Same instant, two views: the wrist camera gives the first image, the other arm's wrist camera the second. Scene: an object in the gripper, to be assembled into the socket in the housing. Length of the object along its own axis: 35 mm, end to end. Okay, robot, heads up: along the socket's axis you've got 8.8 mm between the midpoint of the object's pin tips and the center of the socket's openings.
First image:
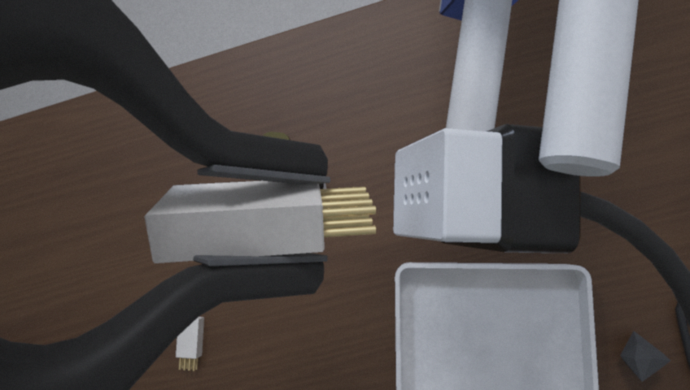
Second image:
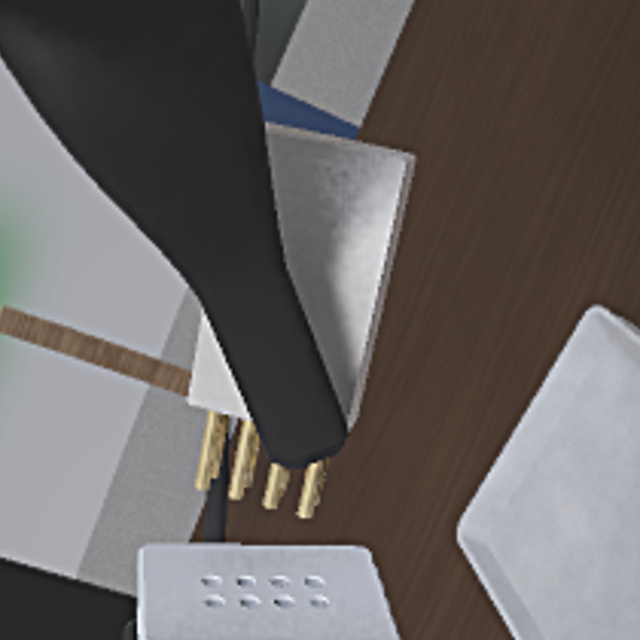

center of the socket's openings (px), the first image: (415, 188)
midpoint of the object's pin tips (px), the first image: (369, 208)
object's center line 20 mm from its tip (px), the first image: (254, 215)
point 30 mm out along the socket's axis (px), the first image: (247, 180)
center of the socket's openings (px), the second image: (265, 591)
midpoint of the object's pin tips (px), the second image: (257, 494)
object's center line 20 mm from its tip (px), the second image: (296, 299)
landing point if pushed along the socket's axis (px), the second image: (250, 568)
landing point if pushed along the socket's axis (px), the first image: (417, 210)
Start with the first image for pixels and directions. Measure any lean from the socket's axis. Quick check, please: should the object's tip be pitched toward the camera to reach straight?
No
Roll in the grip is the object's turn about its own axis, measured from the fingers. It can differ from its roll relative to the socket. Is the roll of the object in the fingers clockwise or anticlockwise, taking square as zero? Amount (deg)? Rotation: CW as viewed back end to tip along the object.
clockwise, 21.5°
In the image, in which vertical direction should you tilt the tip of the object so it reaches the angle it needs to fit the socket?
Down
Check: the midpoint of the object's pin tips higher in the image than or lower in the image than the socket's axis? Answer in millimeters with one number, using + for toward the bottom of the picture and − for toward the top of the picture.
4
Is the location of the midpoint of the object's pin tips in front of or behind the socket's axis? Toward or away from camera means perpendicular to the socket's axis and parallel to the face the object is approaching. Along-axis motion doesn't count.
in front
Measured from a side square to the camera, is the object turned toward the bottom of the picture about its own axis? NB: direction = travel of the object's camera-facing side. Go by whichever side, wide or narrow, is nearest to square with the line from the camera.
yes
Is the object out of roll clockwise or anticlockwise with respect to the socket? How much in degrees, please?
clockwise, 21.2°
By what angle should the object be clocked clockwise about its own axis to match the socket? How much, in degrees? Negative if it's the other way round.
-21.2
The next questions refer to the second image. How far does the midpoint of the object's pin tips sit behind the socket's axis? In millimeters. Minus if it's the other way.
4
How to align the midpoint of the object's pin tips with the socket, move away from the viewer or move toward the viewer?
toward
